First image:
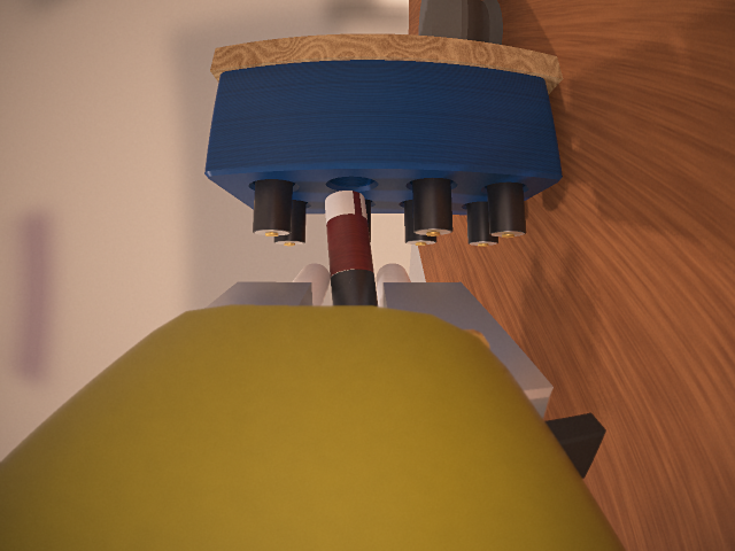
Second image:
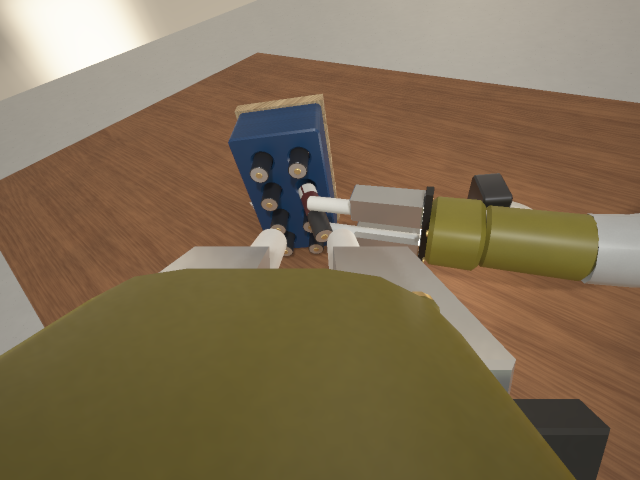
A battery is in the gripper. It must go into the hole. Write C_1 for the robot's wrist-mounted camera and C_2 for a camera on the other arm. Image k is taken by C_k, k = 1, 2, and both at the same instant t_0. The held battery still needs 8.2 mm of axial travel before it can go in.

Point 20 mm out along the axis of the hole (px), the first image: (351, 226)
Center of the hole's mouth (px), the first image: (352, 184)
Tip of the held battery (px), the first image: (344, 200)
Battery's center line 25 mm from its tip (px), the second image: (313, 206)
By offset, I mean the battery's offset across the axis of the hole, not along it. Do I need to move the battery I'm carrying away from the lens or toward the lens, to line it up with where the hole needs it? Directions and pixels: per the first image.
I need to move it away from the lens.
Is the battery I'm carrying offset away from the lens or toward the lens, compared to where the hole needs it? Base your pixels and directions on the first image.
It's offset toward the lens.
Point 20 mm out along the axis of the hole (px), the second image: (304, 199)
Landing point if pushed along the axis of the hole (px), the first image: (344, 183)
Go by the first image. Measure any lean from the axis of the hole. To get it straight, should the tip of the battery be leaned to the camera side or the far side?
Lean it 17° to the camera side.
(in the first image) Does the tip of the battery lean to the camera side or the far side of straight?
It leans to the far side, by 17°.
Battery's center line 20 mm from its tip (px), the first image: (348, 240)
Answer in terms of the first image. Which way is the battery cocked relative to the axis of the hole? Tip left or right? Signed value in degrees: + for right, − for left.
-5
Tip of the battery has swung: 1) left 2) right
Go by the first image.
1
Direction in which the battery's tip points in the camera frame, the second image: [-0.27, -0.75, 0.60]
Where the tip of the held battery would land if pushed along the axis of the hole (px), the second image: (307, 185)
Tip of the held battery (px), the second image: (306, 190)
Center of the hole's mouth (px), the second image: (306, 187)
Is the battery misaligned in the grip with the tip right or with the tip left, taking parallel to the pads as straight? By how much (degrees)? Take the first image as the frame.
6° left
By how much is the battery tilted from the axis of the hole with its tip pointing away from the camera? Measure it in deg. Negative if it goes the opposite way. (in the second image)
-2
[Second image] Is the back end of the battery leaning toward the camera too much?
No
